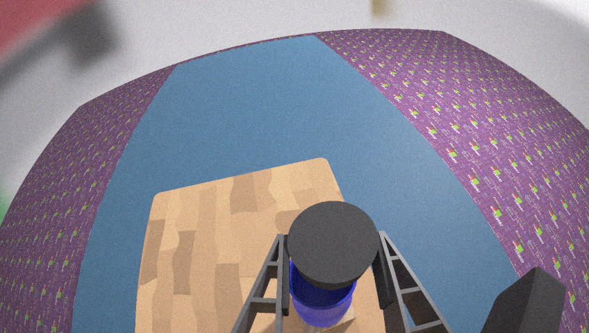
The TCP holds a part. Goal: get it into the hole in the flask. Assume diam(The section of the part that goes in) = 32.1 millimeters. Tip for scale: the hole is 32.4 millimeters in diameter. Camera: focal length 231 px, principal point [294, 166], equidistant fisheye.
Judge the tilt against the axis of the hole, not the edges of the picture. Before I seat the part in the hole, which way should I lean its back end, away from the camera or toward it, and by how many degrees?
Away from the camera, by 2 degrees.
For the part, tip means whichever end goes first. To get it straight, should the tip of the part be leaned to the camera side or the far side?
Lean it 2° to the camera side.
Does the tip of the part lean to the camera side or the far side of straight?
It leans to the far side, by 2°.
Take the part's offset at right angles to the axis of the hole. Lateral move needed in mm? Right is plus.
-4.6 mm
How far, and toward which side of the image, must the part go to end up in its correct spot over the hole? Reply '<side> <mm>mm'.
left 4.6mm
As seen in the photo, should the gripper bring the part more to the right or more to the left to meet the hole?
It should bring it more to the left.
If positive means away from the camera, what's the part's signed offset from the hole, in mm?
+4.7 mm
